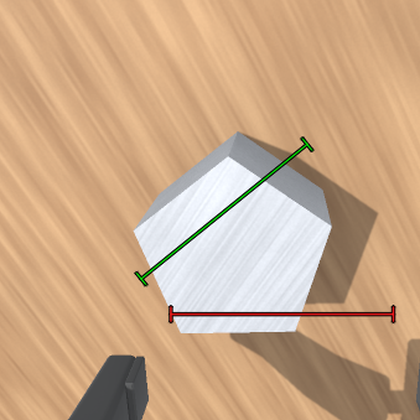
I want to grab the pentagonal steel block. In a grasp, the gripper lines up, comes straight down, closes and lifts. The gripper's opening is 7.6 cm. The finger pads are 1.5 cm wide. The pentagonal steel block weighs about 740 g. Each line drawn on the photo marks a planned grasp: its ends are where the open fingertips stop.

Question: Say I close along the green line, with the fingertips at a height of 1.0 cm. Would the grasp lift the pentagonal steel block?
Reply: Yes.
